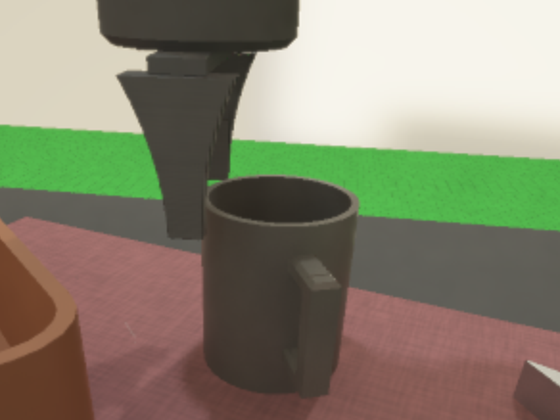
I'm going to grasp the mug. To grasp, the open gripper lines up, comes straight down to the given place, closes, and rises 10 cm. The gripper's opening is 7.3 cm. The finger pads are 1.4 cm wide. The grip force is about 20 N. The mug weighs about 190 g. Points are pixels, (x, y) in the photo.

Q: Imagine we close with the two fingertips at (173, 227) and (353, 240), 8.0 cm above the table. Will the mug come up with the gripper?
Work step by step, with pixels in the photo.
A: Way in: clear.
The fingers overlap it by 0.4 cm from their tips.
They meet a corner or a slope.
That's too steep for friction to hold.
Answer: No
